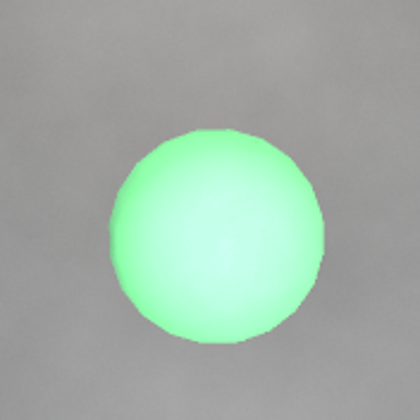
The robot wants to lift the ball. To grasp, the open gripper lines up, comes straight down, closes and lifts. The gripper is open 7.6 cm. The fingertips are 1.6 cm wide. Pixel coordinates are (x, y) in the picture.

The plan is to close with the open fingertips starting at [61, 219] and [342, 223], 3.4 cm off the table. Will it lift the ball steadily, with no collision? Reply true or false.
true
